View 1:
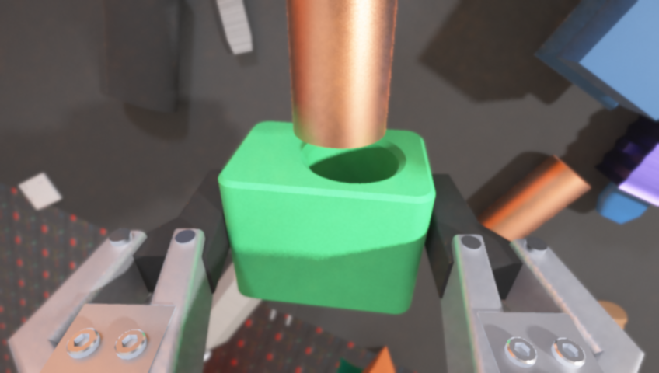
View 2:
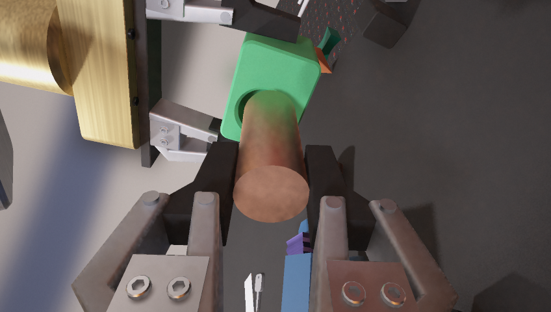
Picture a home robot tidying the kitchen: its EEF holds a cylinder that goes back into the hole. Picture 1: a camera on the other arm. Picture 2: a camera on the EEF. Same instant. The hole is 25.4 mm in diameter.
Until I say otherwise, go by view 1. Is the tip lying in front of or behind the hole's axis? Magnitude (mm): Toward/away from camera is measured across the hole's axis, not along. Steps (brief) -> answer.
View 1: tip at [339, 128], hole at [353, 155]
View 2: tip at [269, 114], hole at [262, 114]
Let g be the gap along the axis, d the offset away from view 1's camera, and s the offset to the right in view 1
s ≈ -4.1 mm
In view 1 it looks 6.9 mm out along the axis: 0.88 g + 0.48 d + 0.01 s = 6.9
In view 2 it looks 3.3 mm across the axis (right is positive): 0.99 d - 0.16 s = 3.3
Solving: g = 6.4 mm, d = 2.7 mm
Final answer: 2.7 mm behind
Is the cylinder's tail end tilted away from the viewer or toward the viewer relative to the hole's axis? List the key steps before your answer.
If it were straight, the cylinder would be seen about 66° from end-on
It's seen about 67° from end-on
Its tail end leans 67 - 66 = 1° away from the viewer, so its tip points toward the viewer
Final answer: away
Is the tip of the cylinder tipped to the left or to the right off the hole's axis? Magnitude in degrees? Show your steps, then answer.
Tip at [339, 128]
20 mm back along its center line: [340, 51]
If it were straight, that would be at [342, 51]
The difference has a component of 1.8 px to the left
At about 4.16 px/mm, that's 1.8 / 4.16 = 0.4 mm
Its tail end leans asin(0.4 / 20) = 1° that way, so its tip points to the right
Final answer: 1° right
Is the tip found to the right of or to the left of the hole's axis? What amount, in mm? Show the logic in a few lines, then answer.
Tip at [339, 128], hole at [353, 155]
Gap along the axis ≈ 6.4 mm
Pushed straight in, it lands at [338, 149]
Its miss has a component of 15.0 px to the left
Scale that way ≈ 3.61 px/mm
Offset = 15.0 / 3.61 = 4.2 mm
Final answer: 4.2 mm left
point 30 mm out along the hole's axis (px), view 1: [360, 38]
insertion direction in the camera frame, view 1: [-0.02, 0.83, 0.55]
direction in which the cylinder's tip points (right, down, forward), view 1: [0.00, 0.85, 0.53]
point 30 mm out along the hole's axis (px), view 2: [259, 147]
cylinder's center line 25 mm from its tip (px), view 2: [270, 142]
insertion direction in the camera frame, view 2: [0.01, -0.58, 0.81]
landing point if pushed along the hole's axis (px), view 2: [270, 108]
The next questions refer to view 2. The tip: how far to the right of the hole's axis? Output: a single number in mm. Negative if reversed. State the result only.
+3.4
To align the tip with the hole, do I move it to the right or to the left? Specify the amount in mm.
3.4 mm left
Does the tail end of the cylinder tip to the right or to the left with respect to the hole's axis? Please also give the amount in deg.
2° right
